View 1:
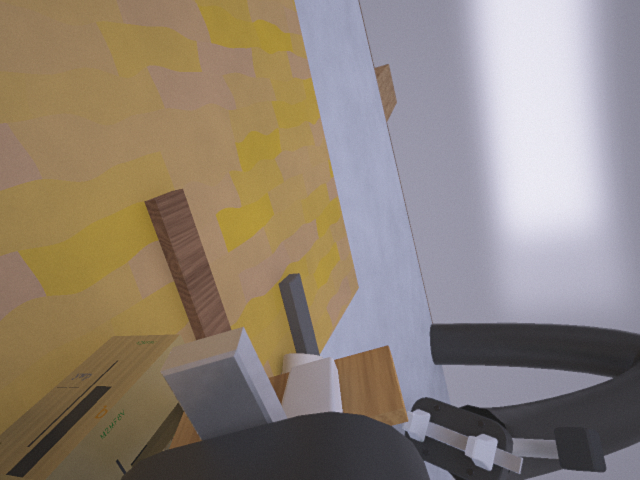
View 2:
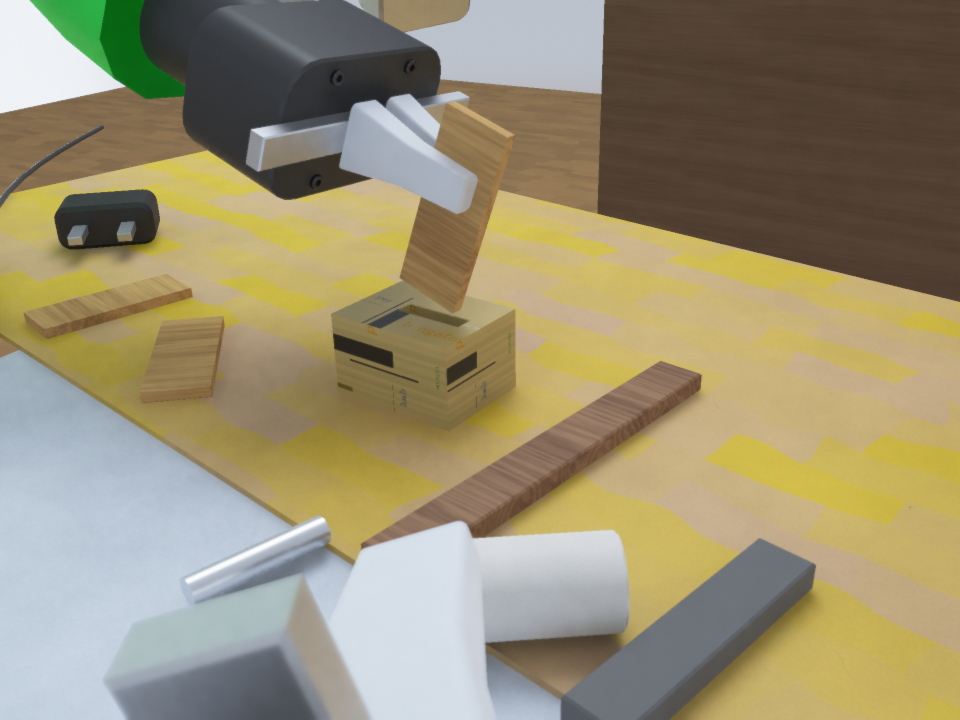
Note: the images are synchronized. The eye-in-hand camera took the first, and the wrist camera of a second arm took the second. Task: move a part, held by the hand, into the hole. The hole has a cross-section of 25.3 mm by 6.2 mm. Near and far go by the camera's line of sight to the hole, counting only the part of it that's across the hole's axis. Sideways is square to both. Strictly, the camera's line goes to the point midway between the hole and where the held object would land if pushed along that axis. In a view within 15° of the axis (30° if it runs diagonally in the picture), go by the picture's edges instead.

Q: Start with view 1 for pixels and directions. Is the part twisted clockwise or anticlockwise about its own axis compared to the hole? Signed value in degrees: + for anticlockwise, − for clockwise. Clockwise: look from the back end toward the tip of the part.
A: 0.0
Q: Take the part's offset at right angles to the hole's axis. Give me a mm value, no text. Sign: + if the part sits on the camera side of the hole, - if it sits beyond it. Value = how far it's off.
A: 2.1
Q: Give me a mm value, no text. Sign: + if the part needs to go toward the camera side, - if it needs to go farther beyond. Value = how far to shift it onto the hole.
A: -2.1
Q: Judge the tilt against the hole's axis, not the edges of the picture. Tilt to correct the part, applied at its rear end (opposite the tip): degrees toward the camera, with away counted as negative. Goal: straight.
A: 9.0°
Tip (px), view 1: (178,436)
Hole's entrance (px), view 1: (166,432)
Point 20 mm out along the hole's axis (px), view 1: (224,437)
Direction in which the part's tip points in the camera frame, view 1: [-0.95, 0.30, 0.12]
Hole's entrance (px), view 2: (433,314)
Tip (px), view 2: (429,294)
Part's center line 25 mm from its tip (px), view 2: (448,228)
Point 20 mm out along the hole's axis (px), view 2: (430,257)
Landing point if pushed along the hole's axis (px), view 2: (430,312)
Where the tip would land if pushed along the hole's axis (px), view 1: (160,435)
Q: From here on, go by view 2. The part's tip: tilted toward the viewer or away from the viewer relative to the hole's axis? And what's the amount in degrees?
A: 9.9° away
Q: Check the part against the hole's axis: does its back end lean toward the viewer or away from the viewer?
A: Toward
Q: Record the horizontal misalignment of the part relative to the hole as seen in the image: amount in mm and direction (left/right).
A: 0.8 mm left
